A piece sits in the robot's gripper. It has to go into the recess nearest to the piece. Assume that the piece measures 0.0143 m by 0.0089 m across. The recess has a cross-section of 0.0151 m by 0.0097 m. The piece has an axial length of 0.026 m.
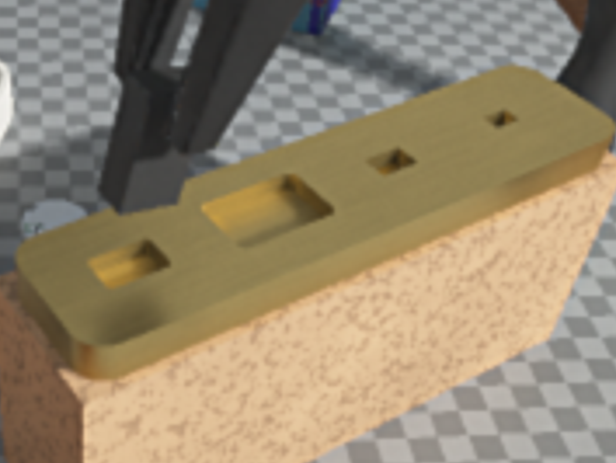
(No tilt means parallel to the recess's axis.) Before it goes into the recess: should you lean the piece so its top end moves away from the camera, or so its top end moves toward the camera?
toward
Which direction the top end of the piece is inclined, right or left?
It is inclined to the right.
